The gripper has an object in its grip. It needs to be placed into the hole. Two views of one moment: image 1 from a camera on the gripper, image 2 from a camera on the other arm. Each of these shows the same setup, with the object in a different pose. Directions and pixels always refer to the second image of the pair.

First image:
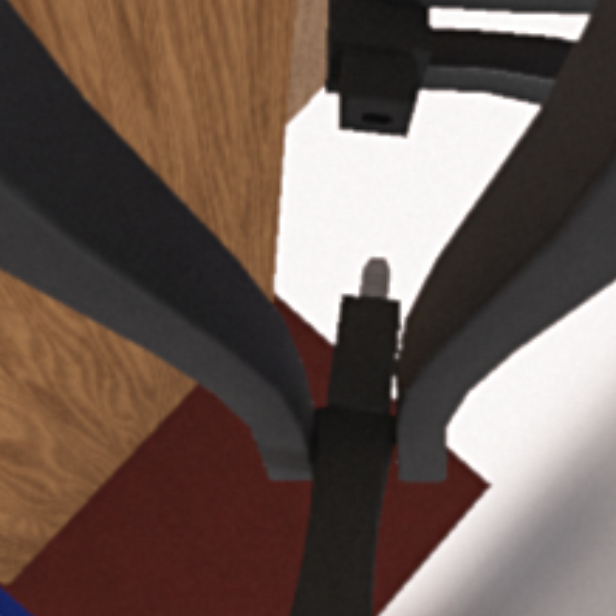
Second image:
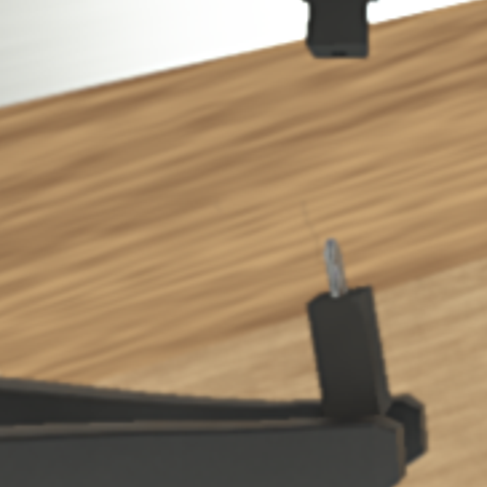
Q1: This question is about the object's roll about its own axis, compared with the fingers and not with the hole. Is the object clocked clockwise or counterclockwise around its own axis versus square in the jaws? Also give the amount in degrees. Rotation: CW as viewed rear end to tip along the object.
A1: 1° clockwise
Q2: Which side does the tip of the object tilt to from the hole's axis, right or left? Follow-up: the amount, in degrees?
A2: 10° left
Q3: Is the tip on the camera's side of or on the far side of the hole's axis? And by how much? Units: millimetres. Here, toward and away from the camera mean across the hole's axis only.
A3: 0 mm
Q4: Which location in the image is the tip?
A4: (330, 239)
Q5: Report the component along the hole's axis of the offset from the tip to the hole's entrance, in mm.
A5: 21

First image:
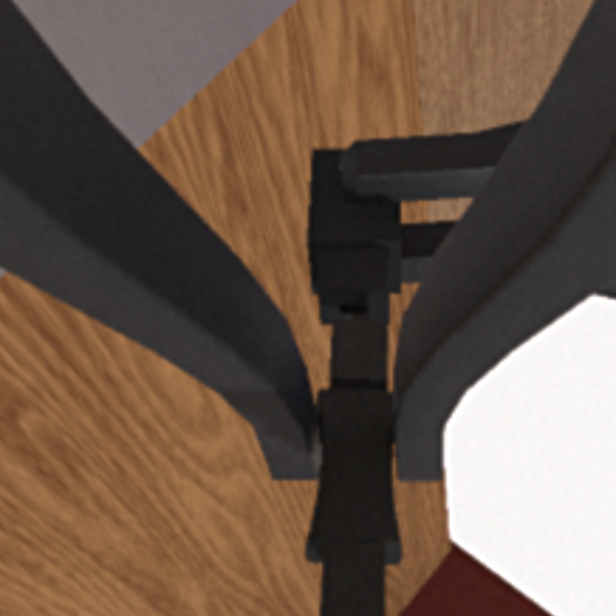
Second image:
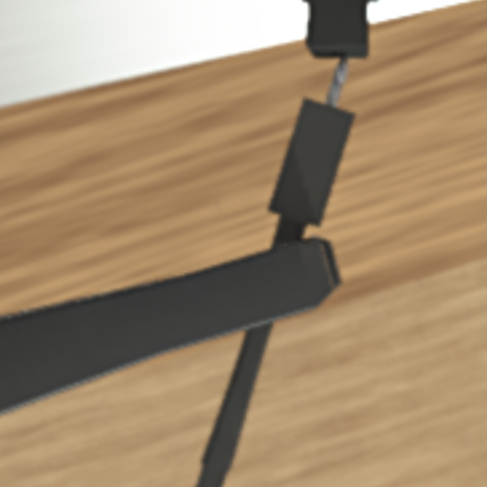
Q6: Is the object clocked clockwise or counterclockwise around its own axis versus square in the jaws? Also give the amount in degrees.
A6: 4° clockwise
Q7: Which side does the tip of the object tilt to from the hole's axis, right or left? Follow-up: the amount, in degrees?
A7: 18° right
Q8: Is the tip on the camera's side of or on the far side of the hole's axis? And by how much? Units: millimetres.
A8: 1 mm to the camera's side
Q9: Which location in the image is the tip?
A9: (345, 57)
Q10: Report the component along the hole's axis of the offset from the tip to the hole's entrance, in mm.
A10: 1
